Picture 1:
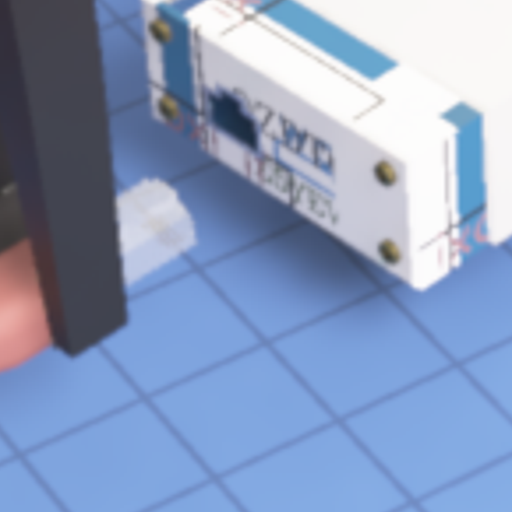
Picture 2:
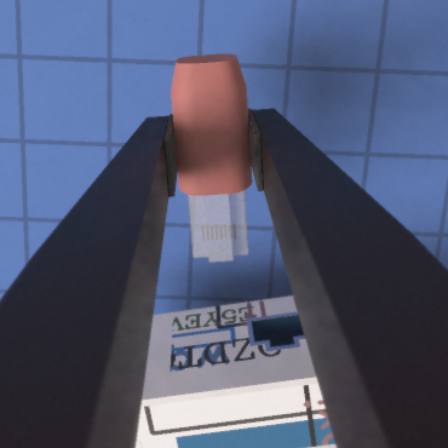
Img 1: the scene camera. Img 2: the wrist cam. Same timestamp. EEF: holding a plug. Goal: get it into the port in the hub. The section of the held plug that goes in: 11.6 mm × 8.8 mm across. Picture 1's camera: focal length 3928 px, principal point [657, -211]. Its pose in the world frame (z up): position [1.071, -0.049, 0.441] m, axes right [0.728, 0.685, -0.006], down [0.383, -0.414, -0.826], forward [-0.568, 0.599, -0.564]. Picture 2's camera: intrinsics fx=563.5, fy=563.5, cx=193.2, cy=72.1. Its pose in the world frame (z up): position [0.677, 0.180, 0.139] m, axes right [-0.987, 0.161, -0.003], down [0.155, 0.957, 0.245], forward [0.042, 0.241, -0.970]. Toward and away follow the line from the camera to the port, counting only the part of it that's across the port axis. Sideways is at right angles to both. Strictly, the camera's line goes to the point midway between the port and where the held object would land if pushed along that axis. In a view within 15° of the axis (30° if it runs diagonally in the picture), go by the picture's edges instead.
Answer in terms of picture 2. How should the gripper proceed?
Tilt the plug's rear end 5° to the left and 4° nearer to the camera, pivoting on its tip. Move the plug 10.1 mm to the right. Then guide it straight in.
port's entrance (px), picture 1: [233, 122]
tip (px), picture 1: [172, 210]
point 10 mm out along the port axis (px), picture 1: [187, 150]
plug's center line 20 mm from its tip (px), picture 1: [70, 272]
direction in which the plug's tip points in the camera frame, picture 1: [0.74, -0.44, 0.50]
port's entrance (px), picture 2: [279, 327]
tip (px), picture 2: [220, 249]
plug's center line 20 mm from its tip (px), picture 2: [213, 160]
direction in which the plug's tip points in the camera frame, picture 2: [0.07, 0.98, 0.17]
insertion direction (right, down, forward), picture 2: [0.16, 0.96, 0.24]
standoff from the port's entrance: 22.0 mm
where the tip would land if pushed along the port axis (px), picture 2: [234, 335]
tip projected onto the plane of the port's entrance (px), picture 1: [274, 146]
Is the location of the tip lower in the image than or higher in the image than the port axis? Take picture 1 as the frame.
lower
